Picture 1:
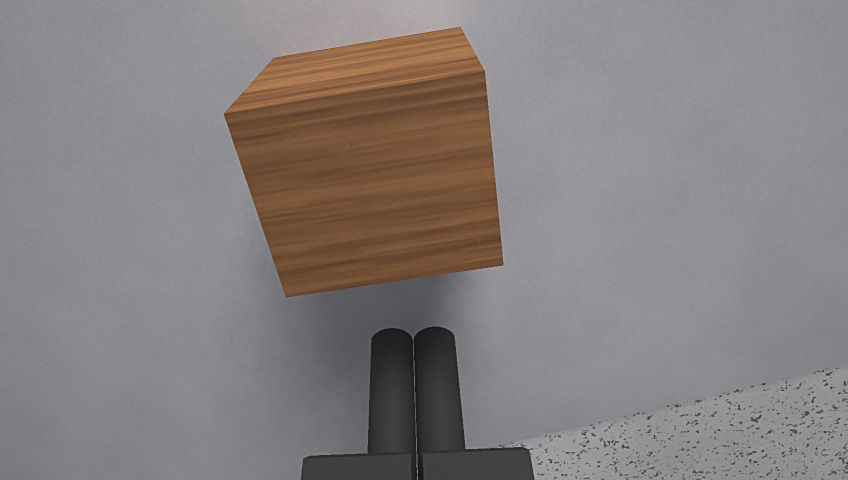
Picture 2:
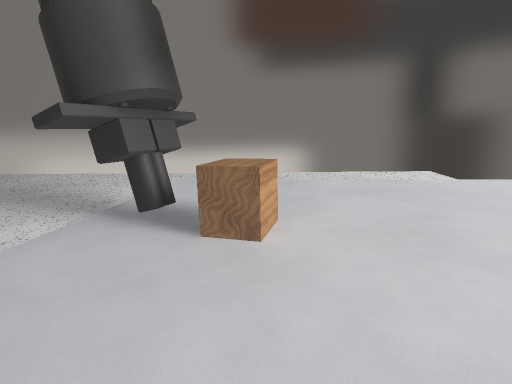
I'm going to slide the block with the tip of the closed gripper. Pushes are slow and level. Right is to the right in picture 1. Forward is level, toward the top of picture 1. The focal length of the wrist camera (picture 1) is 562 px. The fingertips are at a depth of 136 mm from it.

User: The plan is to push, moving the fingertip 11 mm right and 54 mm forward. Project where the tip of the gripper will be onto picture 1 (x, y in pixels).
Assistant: [466, 129]

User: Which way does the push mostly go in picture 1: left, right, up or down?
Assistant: up

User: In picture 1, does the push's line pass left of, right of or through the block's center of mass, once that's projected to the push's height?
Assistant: Right of it

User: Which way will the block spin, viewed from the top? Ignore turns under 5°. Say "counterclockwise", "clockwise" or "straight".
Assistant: counterclockwise

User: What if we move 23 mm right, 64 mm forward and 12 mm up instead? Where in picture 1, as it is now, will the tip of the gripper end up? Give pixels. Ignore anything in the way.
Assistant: [547, 99]
